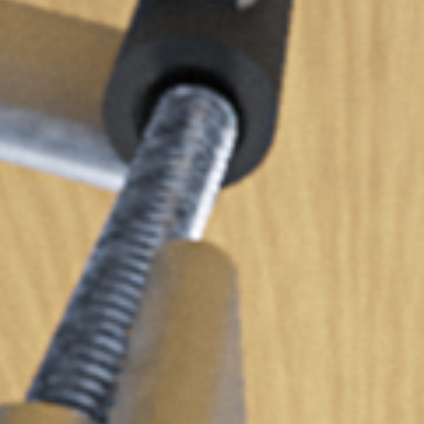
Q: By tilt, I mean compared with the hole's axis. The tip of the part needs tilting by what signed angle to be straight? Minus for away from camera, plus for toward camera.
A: -6°
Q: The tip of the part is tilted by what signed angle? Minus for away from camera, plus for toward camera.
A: +6°
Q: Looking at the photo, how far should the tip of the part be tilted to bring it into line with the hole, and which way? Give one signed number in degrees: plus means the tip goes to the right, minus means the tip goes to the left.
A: -5°
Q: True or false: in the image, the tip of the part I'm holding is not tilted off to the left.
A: True
